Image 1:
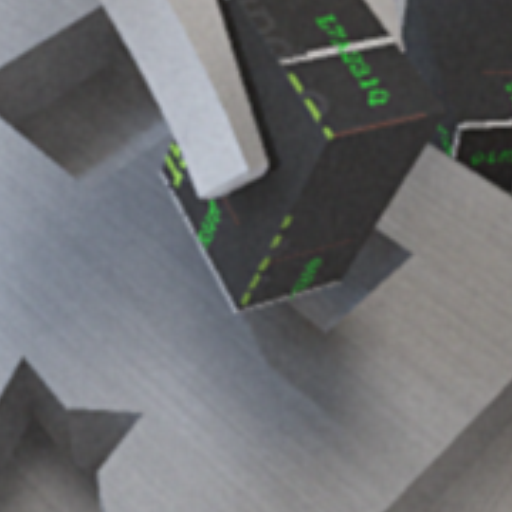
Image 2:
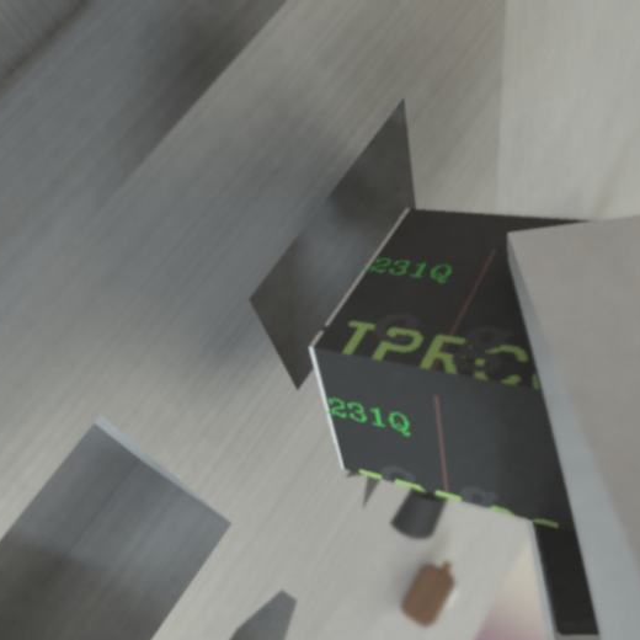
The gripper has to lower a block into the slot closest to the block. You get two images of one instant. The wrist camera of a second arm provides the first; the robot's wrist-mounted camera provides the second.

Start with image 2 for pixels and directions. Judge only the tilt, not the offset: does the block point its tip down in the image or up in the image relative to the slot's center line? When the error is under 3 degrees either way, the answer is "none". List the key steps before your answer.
Tip at (373, 334)
10 mm back along its center line: (449, 347)
If it were straight, that would be at (443, 367)
The difference has a component of 21.5 px up in the image
At about 8.25 px/mm, that's 21.5 / 8.25 = 2.6 mm
Its rear end leans asin(2.6 / 10) = 15° that way, so its tip points down in the image
=> down
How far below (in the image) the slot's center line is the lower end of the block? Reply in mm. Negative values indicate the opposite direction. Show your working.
Tip at (373, 334), slot at (347, 253)
Gap along the axis ≈ 5.8 mm
Pushed straight in, it lands at (336, 316)
Its miss has a component of 62.0 px down in the image
Scale that way ≈ 7.86 px/mm
Offset = 62.0 / 7.86 = 7.9 mm
=> +7.9
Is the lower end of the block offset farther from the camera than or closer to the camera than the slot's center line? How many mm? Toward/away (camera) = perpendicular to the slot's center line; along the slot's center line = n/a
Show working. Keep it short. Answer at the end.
Image 2: tip at (373, 334), slot at (347, 253)
Image 1: tip at (248, 227), slot at (300, 239)
Let g be the gap along the axis, d the offset away from image 2's camera, and s the offset downward in image 2
s ≈ 7.9 mm
In image 2 it looks 7.2 mm out along the axis: 0.9 g + 0.43 d - 0.02 s = 7.2
In image 1 it looks 1.1 mm out along the axis: 0.63 g - 0.76 d + 0.16 s = 1.1
Solving: g = 5.8 mm, d = 5.0 mm
=> farther, 5.0 mm
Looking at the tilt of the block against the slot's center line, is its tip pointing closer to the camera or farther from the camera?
farther
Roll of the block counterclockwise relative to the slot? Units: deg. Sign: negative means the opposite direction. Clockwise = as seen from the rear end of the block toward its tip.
-18
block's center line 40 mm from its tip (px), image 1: (328, 67)
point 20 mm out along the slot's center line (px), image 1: (307, 160)
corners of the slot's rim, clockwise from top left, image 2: (404, 97), (417, 221), (297, 391), (248, 298)
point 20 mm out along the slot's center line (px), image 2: (496, 317)
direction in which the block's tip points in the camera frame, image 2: [-0.86, -0.17, 0.48]
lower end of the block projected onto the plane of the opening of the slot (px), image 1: (247, 249)
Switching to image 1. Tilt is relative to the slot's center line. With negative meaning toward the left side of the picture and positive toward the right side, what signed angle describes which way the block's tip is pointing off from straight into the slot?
-15°
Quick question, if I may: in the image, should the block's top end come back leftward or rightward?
It should come back 15° leftward.
